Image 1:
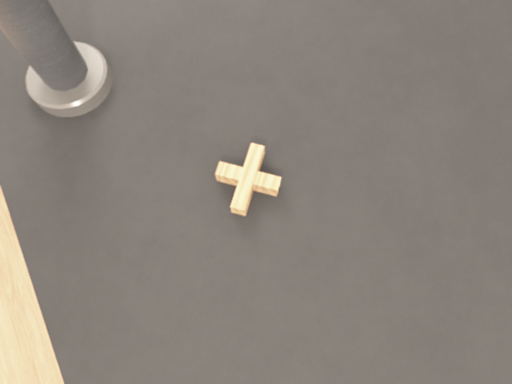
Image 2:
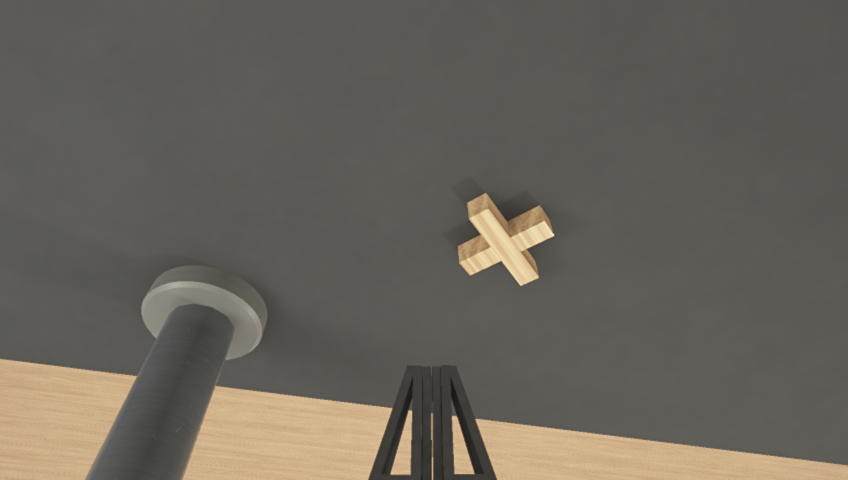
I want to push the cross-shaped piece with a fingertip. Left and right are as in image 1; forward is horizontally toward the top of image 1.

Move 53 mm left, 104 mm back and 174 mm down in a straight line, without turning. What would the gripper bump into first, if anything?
Nothing
